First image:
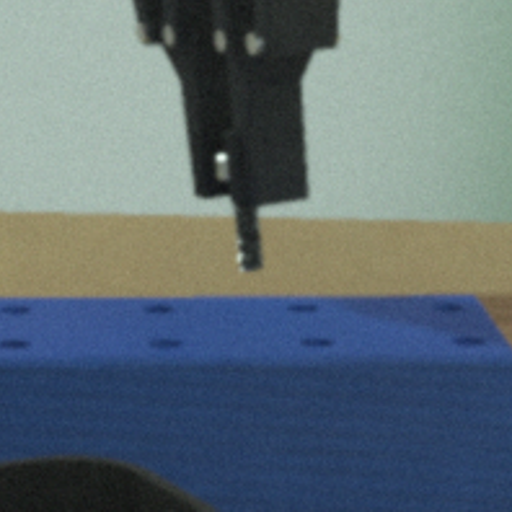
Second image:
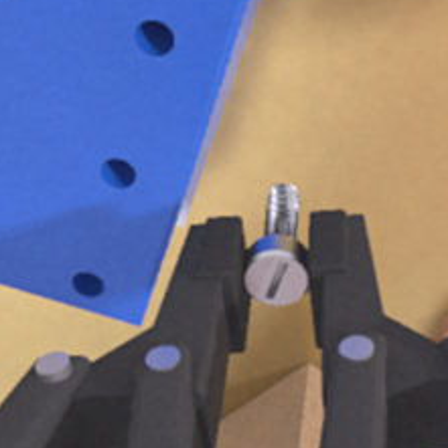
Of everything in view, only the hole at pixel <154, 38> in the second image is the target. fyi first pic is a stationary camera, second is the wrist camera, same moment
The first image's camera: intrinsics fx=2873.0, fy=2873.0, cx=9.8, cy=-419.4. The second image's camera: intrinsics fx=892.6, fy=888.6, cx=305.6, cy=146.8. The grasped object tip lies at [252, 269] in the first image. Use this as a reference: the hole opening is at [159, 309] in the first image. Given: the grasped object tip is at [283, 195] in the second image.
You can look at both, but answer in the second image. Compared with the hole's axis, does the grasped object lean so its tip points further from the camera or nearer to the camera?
further
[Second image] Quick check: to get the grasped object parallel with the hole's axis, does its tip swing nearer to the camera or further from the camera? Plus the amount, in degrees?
nearer, 5 degrees
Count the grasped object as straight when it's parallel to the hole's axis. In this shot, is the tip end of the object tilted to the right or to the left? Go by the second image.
It's tilted to the left.
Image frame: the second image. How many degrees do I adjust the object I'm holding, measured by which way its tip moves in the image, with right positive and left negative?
2°
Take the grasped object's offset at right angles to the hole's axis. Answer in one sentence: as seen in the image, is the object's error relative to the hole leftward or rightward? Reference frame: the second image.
Its error is rightward.
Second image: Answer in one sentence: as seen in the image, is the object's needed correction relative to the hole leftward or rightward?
Its needed correction is leftward.
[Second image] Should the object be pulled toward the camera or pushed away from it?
pulled
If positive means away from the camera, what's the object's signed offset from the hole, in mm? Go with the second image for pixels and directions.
+23 mm
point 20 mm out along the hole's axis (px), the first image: [158, 215]
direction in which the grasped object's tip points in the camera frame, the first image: [0.09, 0.99, -0.07]
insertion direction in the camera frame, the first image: [0.01, 1.00, -0.03]
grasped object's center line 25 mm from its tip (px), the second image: [276, 276]
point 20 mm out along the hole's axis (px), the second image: [124, 95]
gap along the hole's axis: 2 mm
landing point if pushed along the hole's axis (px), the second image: [284, 190]
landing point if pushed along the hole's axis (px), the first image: [252, 277]
